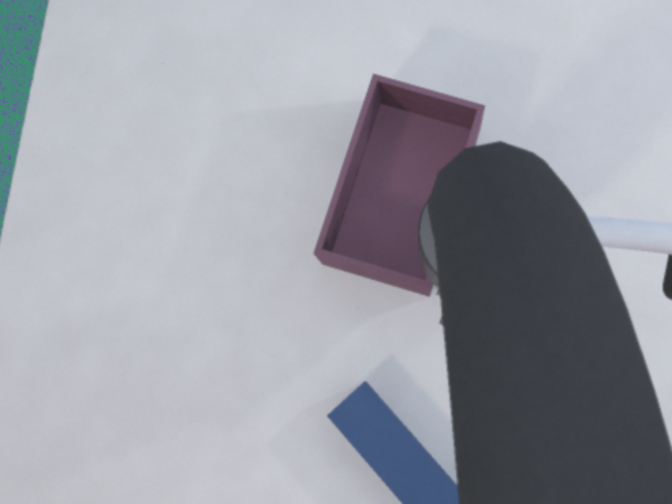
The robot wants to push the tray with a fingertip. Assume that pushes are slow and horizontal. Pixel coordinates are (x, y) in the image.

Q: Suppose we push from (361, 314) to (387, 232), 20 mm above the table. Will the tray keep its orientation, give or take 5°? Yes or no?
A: Yes
